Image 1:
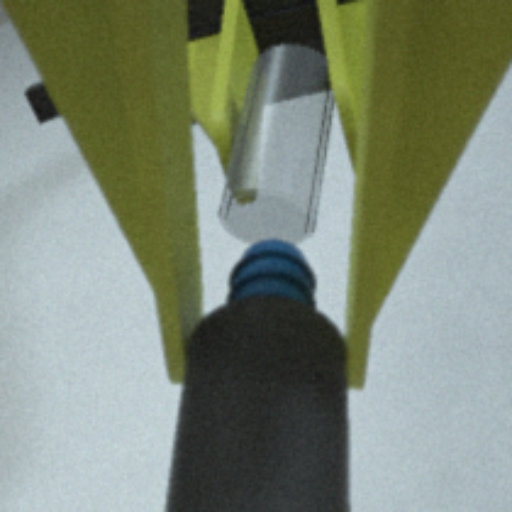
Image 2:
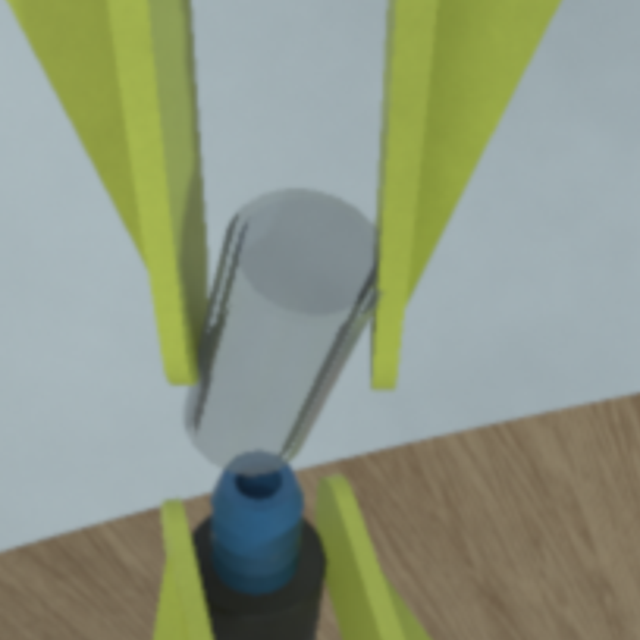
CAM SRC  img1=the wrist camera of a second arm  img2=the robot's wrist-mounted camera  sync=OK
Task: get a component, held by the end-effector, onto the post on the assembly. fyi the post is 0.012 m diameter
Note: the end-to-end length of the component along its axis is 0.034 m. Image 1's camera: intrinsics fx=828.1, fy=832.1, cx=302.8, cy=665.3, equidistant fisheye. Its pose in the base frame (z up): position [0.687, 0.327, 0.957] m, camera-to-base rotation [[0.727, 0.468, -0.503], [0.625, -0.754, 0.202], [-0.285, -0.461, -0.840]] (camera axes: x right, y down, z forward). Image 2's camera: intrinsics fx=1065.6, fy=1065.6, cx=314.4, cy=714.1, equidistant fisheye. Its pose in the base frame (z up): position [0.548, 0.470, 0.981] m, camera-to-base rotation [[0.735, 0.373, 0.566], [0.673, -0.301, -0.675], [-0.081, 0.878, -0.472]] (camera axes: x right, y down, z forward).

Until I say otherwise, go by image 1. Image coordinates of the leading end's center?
(266, 221)
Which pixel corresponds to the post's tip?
(273, 265)
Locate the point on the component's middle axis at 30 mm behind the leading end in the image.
(291, 90)
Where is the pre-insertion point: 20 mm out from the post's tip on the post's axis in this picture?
(279, 188)
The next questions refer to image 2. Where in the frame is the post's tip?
(258, 480)
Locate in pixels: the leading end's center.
(246, 417)
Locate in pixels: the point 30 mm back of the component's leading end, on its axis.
(298, 278)
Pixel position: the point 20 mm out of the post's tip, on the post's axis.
(262, 371)
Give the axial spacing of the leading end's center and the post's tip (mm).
12 mm
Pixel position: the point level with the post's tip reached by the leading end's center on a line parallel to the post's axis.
(245, 478)
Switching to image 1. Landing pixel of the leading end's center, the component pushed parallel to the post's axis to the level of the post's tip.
(262, 268)
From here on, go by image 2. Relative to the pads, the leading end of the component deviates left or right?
Left
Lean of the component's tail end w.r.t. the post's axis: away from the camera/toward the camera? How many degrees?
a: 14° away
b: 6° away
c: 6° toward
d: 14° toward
d
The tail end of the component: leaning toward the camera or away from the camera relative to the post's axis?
Toward
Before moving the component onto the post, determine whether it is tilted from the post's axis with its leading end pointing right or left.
Left
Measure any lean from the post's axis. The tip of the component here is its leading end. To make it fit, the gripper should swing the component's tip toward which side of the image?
Right
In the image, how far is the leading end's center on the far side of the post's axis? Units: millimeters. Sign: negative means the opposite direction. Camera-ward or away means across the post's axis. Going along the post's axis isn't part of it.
0
